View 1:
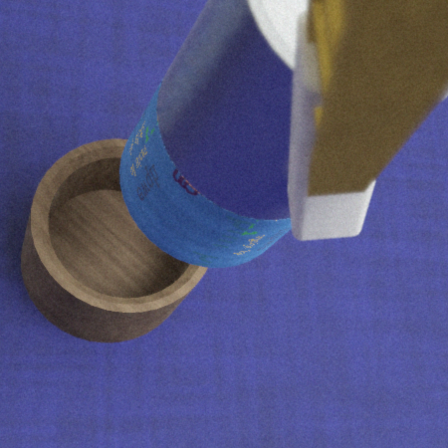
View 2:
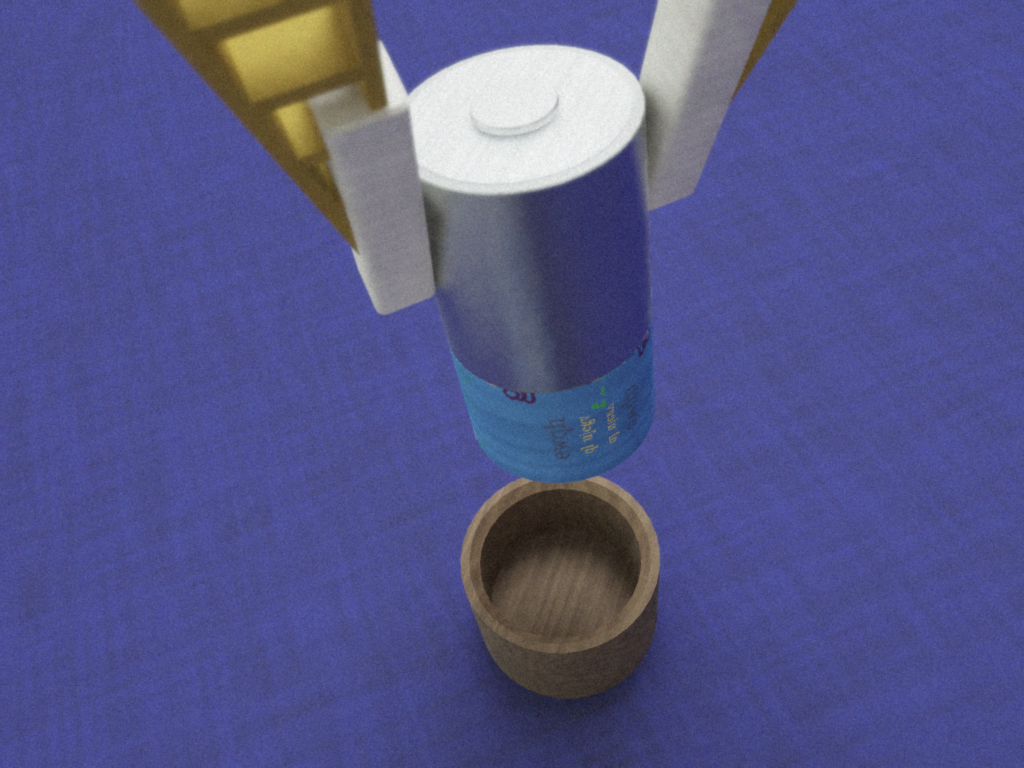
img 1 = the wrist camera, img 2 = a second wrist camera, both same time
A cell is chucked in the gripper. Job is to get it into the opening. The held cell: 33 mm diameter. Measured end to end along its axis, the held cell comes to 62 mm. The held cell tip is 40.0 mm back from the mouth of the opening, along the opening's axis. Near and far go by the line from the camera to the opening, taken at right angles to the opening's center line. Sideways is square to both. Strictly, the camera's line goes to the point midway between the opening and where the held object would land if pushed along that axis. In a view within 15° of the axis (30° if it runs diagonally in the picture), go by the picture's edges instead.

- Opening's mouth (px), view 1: (127, 222)
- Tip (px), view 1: (206, 184)
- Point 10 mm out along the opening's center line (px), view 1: (135, 206)
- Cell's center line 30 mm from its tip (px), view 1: (269, 109)
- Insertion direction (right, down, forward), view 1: [-0.35, 0.34, 0.87]
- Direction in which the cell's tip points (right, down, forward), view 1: [-0.41, 0.34, 0.85]
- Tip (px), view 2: (562, 407)
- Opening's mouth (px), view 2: (559, 555)
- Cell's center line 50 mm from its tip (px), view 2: (526, 181)
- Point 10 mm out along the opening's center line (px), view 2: (555, 533)
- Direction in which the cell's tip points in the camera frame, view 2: [0.14, 0.64, 0.75]
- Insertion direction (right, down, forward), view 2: [0.11, 0.60, 0.79]
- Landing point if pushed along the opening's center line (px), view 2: (574, 513)
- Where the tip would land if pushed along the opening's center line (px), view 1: (160, 253)
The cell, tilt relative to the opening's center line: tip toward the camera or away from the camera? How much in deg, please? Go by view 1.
Toward, 2.1 deg
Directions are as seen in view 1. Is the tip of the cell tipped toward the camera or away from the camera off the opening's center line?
Toward
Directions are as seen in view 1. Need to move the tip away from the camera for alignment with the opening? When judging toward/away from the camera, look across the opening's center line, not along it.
Yes
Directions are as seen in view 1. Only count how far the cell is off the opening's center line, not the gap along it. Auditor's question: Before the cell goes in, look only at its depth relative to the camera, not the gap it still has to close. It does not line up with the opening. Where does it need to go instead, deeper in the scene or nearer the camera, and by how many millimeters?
Deeper in the scene, 2.5 mm
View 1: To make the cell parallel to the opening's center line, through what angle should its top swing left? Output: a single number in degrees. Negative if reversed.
3.2
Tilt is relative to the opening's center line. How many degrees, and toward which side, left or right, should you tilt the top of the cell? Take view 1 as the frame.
3.2 degrees, left
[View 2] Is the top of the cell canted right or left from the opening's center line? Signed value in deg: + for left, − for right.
1.4
